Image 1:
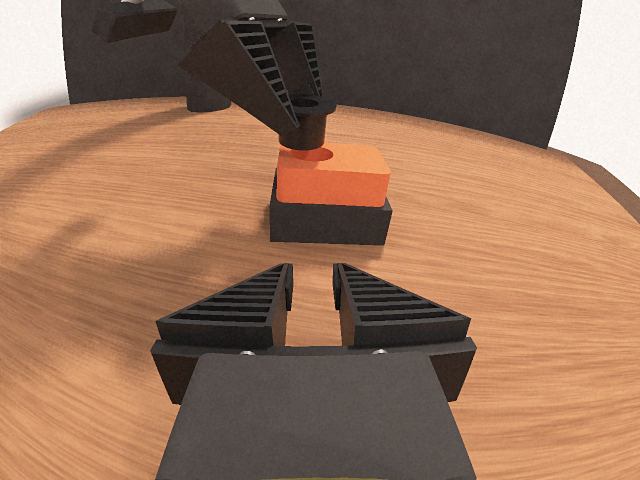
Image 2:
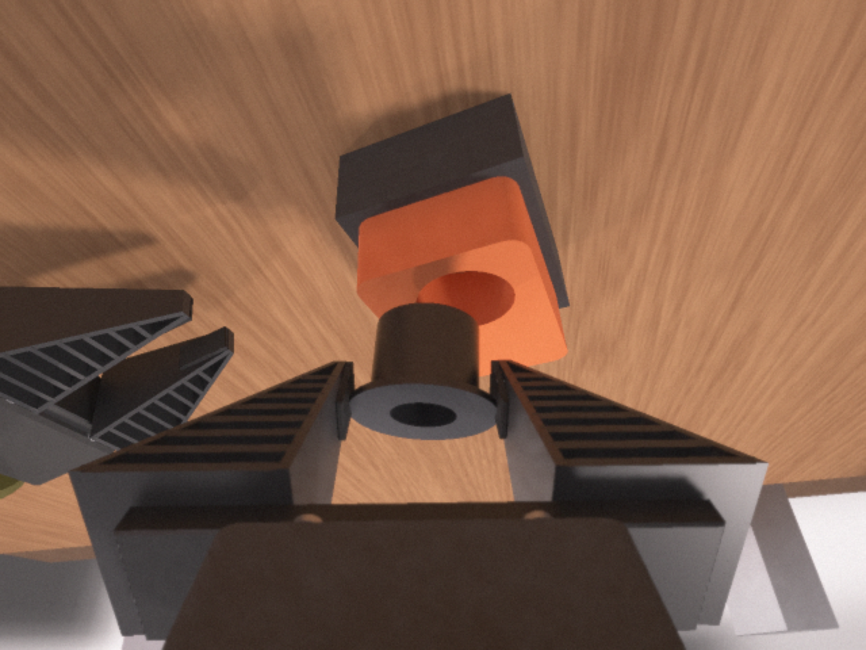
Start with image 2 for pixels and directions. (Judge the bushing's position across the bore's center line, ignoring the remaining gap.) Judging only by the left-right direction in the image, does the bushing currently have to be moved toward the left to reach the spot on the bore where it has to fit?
No

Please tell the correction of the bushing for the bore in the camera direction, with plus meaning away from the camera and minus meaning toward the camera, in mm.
+4.2 mm

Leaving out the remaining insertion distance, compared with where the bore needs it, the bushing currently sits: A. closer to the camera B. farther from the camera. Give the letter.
A

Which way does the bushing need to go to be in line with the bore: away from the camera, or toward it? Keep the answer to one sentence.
It needs to go away from the camera.

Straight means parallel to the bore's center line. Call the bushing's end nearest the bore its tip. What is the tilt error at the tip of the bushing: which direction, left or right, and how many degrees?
Right, 5°

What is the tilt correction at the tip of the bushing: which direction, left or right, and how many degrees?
Left, 5°
